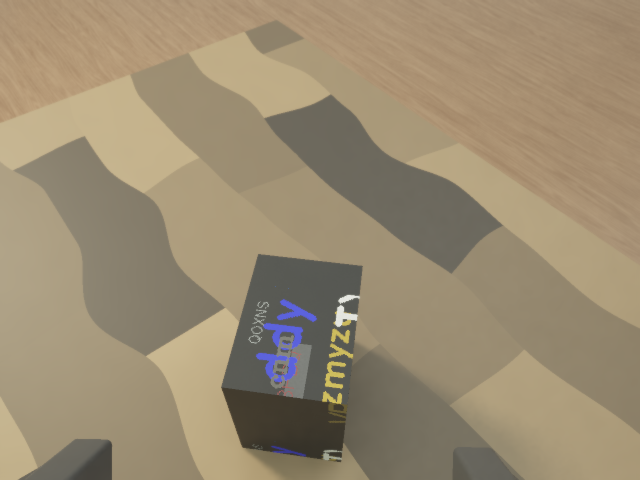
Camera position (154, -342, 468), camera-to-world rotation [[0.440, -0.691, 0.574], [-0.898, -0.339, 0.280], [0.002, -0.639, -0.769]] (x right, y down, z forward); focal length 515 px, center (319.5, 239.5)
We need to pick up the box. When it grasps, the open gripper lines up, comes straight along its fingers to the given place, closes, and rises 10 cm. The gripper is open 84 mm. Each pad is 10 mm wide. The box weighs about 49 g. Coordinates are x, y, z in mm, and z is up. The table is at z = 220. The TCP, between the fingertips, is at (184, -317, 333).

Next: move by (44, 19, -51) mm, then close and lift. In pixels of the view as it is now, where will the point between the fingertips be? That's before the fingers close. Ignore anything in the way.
(300, 376)

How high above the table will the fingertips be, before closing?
63 mm

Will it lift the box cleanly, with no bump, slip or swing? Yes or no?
Yes

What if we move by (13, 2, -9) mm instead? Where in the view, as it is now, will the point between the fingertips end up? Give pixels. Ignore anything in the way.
(301, 430)

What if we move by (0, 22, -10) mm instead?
(212, 441)
